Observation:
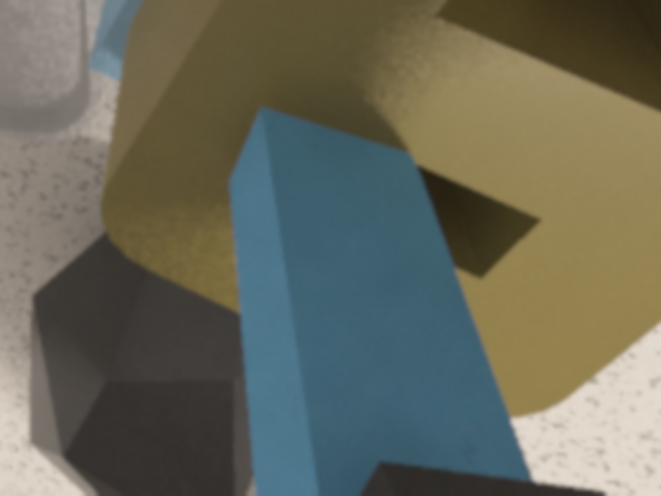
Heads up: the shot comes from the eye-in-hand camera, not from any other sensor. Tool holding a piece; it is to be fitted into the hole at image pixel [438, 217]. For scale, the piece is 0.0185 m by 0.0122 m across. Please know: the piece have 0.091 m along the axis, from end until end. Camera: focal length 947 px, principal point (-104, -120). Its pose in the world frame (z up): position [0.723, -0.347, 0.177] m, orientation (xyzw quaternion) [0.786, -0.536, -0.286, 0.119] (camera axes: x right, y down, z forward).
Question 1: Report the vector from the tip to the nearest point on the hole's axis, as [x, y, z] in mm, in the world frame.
[-0.3, -16.3, 0.0]
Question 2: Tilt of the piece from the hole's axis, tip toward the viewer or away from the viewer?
Away
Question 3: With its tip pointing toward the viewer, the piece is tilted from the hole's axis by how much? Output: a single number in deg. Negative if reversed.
-5
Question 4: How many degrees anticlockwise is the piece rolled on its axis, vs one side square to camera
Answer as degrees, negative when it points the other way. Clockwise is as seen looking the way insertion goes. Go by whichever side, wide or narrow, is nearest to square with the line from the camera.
-30
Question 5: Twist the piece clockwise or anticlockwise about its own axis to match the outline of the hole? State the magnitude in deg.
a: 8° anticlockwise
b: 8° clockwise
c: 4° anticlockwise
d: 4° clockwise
b
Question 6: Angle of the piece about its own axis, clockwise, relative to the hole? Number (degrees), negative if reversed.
-8
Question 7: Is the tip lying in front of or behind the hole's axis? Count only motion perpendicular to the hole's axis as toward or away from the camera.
In front
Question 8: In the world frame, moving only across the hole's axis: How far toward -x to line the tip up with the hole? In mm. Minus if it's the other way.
0.3
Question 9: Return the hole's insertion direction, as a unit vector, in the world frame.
[-0.08, 0.00, -1.00]
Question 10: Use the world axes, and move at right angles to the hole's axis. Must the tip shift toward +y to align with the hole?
No
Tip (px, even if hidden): (317, 166)
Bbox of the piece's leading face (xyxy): [233, 109, 406, 222]
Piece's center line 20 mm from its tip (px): (342, 278)
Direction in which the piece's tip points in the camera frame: [0.26, -0.35, 0.90]
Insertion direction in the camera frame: [0.30, -0.43, 0.85]
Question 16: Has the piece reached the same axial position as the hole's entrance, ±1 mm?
Yes
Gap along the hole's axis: 0.9 mm
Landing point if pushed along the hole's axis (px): (316, 161)
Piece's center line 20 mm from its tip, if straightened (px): (331, 290)
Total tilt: 6°
